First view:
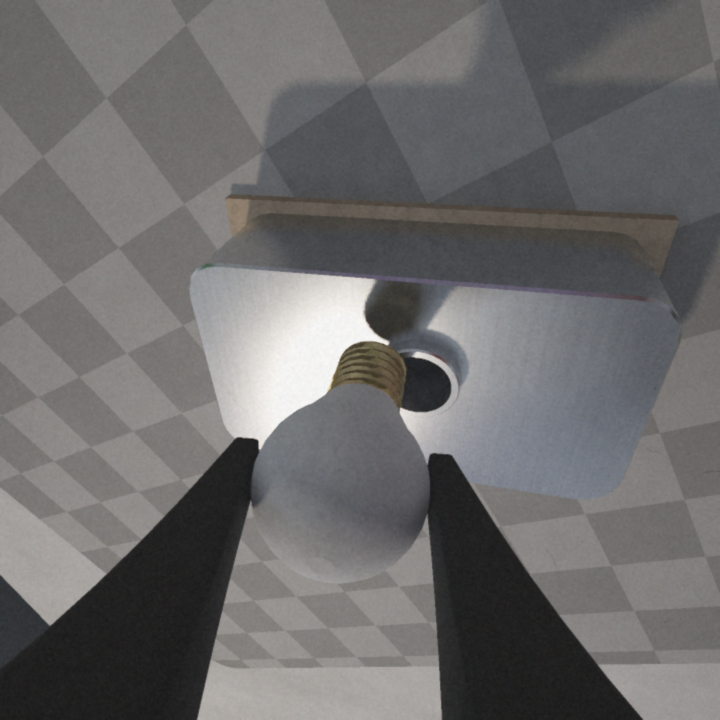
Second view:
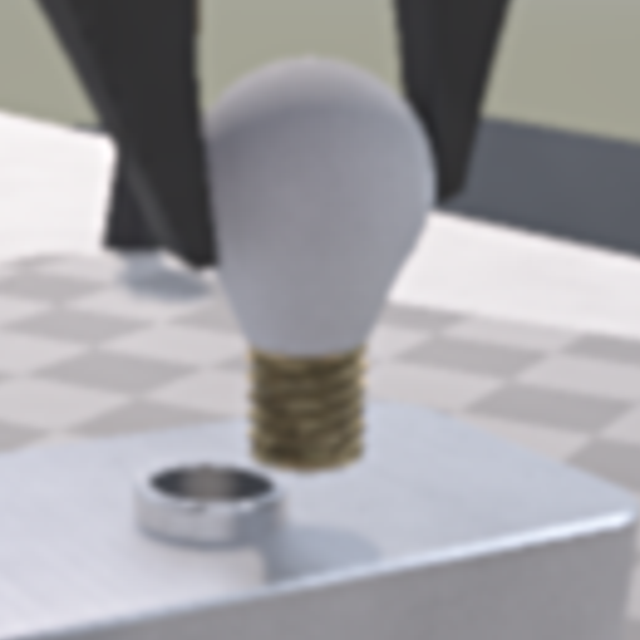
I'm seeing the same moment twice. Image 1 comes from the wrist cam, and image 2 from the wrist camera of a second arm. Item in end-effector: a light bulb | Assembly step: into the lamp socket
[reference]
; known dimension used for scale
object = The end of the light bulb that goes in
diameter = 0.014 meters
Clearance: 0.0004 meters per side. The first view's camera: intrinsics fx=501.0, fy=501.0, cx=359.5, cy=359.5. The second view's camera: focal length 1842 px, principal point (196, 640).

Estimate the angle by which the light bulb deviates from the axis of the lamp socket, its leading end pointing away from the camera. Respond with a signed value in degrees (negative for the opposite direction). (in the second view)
2
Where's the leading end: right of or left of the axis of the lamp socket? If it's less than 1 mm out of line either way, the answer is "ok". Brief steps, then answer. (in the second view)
Leading end at (306, 454), lamp socket at (211, 483)
Gap along the axis ≈ 4.3 mm
Pushed straight in, it lands at (304, 490)
Its miss has a component of 92.7 px right
Scale that way ≈ 8.63 px/mm
Offset = 92.7 / 8.63 = 10.7 mm
Answer: Right
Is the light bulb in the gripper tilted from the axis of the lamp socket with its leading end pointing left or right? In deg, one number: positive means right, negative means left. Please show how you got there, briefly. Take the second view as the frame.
Leading end at (306, 454)
30 mm back along its center line: (308, 191)
If it were straight, that would be at (321, 189)
The difference has a component of 13.1 px left
At about 9.28 px/mm, that's 13.1 / 9.28 = 1.4 mm
Its tail end leans asin(1.4 / 30) = 3° that way, so its leading end points right
Answer: 3
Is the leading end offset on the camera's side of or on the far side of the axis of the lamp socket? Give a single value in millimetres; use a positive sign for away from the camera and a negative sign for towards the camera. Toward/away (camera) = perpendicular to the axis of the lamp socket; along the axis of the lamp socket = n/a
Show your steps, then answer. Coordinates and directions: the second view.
The second view: leading end at (306, 454), lamp socket at (211, 483)
The first view: leading end at (372, 367), lamp socket at (416, 385)
Let g be the gap along the axis, d the offset away from the second view's camera, and s the offset to the right in the second view
s ≈ 10.7 mm
In the second view it looks 3.7 mm out along the axis: 0.95 g + 0.32 d - 0.01 s = 3.7
In the first view it looks -1.5 mm out along the axis: 0.64 g + 0.7 d - 0.33 s = -1.5
Solving: g = 4.4 mm, d = -1.1 mm
Answer: -1.1
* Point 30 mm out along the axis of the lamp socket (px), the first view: (389, 499)
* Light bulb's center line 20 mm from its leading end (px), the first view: (353, 438)
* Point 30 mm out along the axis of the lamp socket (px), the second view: (220, 223)
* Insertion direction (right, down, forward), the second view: [-0.03, 0.92, 0.40]
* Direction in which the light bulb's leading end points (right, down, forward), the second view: [0.02, 0.90, 0.43]
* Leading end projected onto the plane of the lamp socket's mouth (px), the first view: (376, 355)
